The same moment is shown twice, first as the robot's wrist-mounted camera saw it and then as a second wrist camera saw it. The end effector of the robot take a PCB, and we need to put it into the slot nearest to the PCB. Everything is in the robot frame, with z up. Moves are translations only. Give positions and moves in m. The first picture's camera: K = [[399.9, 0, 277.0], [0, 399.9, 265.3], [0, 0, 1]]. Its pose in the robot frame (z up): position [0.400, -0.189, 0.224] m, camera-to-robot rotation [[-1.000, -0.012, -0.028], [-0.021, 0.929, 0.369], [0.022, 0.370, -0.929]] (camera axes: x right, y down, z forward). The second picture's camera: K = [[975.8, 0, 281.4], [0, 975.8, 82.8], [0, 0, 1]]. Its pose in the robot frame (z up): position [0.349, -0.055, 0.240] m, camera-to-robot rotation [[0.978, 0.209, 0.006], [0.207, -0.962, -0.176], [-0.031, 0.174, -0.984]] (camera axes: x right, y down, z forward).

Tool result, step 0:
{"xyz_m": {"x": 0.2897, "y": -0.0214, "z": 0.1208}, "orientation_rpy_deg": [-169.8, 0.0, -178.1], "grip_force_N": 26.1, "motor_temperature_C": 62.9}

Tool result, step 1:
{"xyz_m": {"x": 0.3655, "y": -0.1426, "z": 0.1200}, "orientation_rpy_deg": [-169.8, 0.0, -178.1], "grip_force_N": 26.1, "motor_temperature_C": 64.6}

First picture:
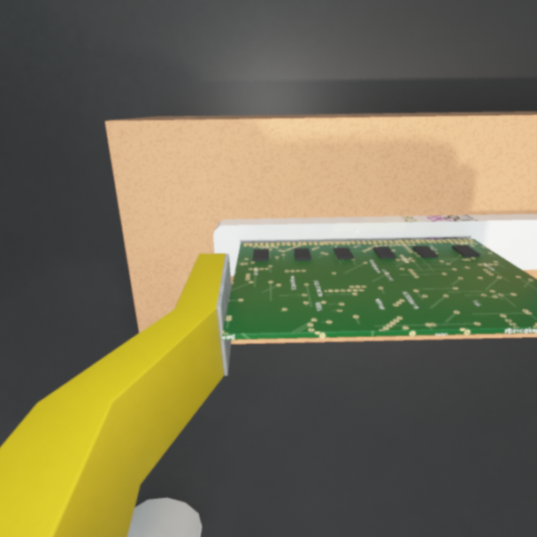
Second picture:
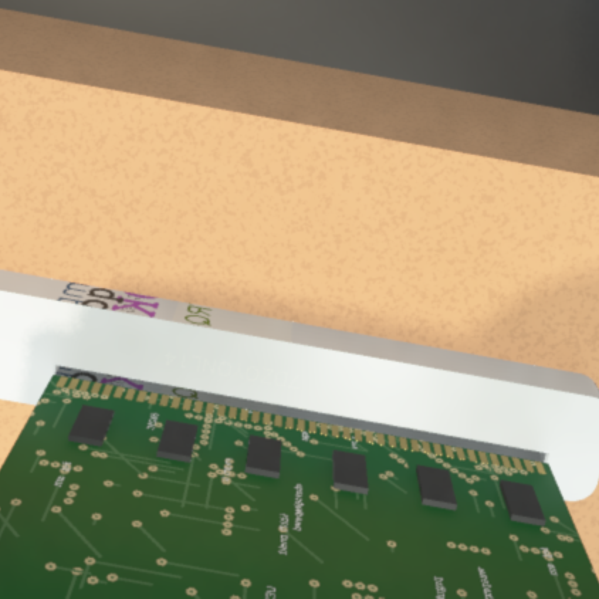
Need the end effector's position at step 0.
{"x": 0.2897, "y": -0.0214, "z": 0.1208}
